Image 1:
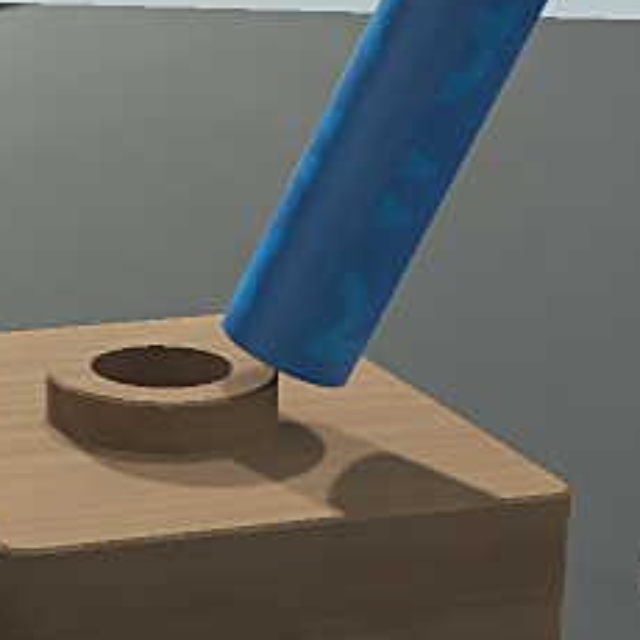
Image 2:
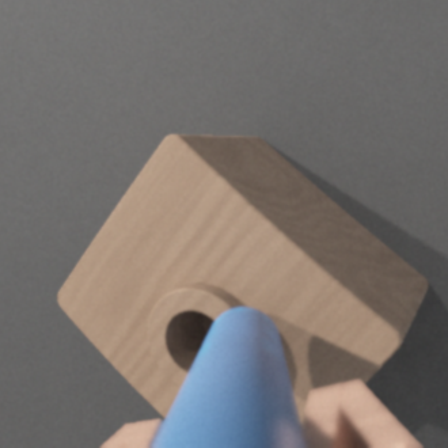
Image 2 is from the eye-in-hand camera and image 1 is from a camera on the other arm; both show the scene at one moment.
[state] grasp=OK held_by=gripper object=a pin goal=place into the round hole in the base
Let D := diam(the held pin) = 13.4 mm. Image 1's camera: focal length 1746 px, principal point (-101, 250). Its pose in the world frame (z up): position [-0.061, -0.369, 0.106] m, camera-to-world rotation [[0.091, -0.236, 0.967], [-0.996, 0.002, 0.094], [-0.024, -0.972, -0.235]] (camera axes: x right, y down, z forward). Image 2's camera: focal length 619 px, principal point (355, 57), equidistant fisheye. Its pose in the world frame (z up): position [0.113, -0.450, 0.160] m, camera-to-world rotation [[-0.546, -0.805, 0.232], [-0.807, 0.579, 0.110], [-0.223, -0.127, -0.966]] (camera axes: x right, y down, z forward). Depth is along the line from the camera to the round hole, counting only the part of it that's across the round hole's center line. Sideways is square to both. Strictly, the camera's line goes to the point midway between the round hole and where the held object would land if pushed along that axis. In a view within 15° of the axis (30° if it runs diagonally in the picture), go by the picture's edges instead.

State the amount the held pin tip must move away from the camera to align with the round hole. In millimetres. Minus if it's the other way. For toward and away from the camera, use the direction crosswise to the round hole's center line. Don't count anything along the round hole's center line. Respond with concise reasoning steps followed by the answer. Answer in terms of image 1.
Image 1: tip at (284, 351), round hole at (161, 366)
Image 2: tip at (244, 340), round hole at (195, 343)
Let g be the gap along the axis, d the offset away from image 1's camera, and s the offset to the right in image 1
s ≈ 12.0 mm
In image 1 it looks 1.7 mm out along the axis: 0.95 g + 0.3 d - 0.01 s = 1.7
In image 2 it looks 4.5 mm across the axis (down is positive): -0.99 d + 0.13 s = 4.5
Solving: g = 2.9 mm, d = -3.0 mm
So: 3.0
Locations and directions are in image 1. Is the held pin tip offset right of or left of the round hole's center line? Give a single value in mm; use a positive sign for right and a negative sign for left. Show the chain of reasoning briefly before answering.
Tip at (284, 351), round hole at (161, 366)
Gap along the axis ≈ 2.8 mm
Pushed straight in, it lands at (283, 378)
Its miss has a component of 122.1 px right
Scale that way ≈ 10.17 px/mm
Offset = 122.1 / 10.17 = 12.0 mm
So: 12.0
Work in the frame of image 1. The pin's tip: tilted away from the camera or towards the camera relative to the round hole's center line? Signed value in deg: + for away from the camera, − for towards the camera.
3
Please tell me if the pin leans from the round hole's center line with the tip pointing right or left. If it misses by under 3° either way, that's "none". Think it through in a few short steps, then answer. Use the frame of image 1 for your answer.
Tip at (284, 351)
30 mm back along its center line: (425, 74)
If it were straight, that would be at (292, 46)
The difference has a component of 132.2 px right
At about 11.04 px/mm, that's 132.2 / 11.04 = 12.0 mm
Its back end leans asin(12.0 / 30) = 24° that way, so its tip points left
So: left
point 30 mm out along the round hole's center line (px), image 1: (164, 71)
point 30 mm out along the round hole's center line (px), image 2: (111, 394)
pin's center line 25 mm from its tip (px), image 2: (241, 368)
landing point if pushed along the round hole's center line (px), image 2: (250, 336)
